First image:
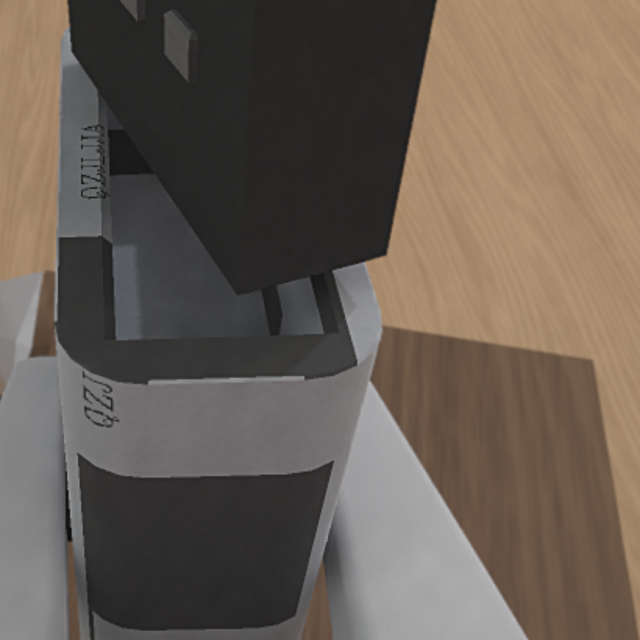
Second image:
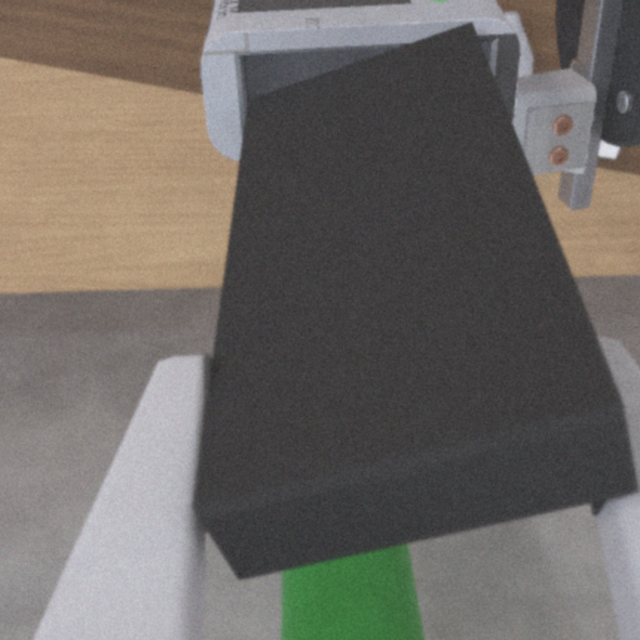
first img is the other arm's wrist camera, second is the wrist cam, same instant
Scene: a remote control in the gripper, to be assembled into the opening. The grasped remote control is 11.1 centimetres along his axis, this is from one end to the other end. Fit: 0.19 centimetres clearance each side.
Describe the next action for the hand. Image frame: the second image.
Twist the remote control 17 deg clockwise, as seen from its back end. Then push it straight in.
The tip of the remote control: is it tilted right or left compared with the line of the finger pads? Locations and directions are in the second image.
Right
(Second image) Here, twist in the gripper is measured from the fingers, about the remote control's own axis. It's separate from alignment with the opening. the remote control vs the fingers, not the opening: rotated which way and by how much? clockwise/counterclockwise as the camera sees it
counterclockwise, 17°
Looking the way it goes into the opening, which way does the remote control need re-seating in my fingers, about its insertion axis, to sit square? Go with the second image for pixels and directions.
Clockwise
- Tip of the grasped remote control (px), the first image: (204, 147)
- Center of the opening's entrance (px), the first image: (195, 156)
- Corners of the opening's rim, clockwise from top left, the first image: (104, 38), (250, 32), (325, 325), (115, 332)
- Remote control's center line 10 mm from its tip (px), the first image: (206, 50)
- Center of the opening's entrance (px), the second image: (365, 92)
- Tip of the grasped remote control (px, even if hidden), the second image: (366, 90)
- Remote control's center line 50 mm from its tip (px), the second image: (380, 216)
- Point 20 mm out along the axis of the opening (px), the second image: (373, 132)
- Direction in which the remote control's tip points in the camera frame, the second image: [0.01, -0.64, 0.77]
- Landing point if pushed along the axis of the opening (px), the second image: (366, 88)
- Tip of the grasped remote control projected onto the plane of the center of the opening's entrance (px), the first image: (203, 156)
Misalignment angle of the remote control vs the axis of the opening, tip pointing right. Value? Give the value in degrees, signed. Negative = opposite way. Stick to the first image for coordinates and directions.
2
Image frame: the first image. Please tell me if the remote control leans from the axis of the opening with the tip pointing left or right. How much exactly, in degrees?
Right, 2 deg
